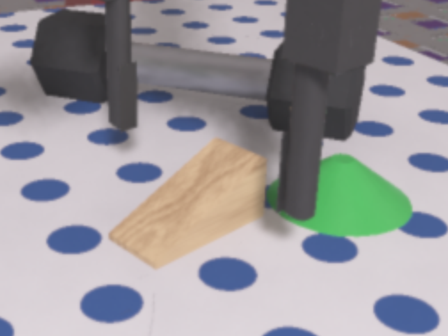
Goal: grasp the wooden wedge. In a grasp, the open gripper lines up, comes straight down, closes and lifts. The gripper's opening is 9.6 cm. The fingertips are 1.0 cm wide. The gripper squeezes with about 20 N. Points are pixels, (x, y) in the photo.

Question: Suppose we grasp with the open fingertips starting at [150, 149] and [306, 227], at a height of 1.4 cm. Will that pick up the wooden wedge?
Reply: Yes
